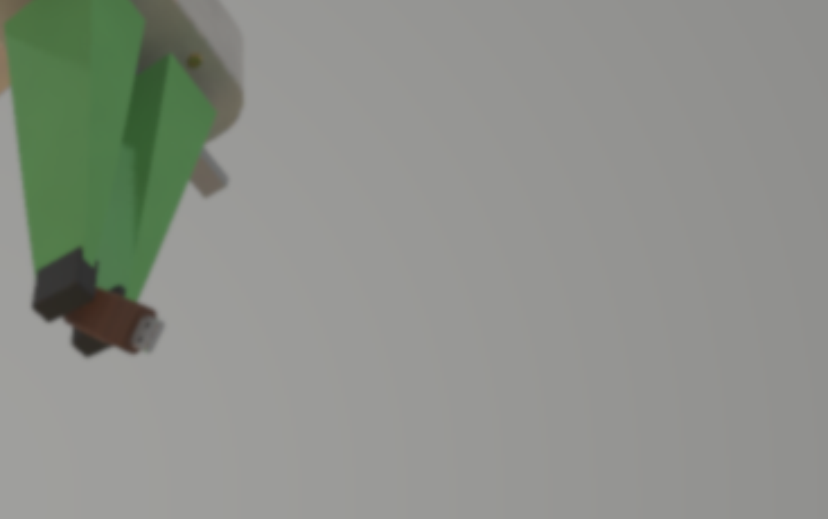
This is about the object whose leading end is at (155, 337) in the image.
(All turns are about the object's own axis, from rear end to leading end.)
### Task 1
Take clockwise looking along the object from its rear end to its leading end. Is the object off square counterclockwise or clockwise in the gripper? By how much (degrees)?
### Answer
16 degrees clockwise

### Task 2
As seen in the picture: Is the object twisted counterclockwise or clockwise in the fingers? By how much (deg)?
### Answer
16 degrees counterclockwise
